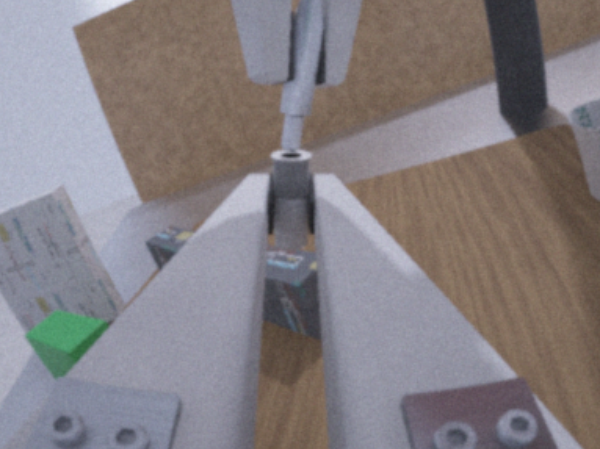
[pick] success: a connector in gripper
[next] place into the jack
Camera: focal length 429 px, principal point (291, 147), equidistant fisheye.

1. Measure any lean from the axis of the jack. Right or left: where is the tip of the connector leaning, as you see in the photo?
left
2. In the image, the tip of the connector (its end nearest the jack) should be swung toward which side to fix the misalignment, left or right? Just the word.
right
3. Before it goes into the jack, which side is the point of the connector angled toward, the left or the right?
It's angled toward the left.
